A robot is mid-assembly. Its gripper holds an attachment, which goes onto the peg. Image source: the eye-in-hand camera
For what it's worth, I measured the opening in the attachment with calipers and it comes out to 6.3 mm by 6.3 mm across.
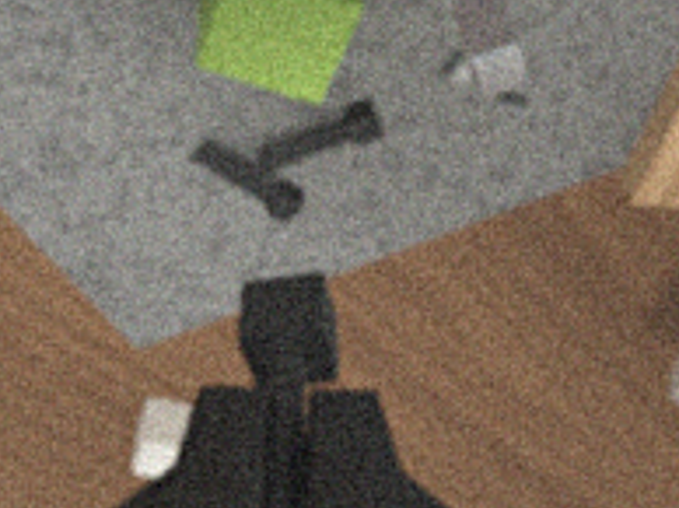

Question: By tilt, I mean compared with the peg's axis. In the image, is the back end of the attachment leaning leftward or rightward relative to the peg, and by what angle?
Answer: Leftward, 3.7°
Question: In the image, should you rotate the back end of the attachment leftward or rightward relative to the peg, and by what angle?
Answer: Rightward, 3.7°
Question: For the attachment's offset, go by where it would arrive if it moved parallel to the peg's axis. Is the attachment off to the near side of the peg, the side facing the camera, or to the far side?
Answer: far
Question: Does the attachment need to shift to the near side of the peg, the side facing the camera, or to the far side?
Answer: near
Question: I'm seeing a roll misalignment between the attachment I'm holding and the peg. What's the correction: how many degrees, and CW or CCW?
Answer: 7.7° CCW
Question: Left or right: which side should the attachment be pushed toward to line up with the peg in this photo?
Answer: right
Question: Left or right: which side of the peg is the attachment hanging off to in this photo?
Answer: left
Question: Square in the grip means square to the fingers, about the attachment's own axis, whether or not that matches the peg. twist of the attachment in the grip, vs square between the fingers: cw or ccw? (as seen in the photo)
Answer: ccw
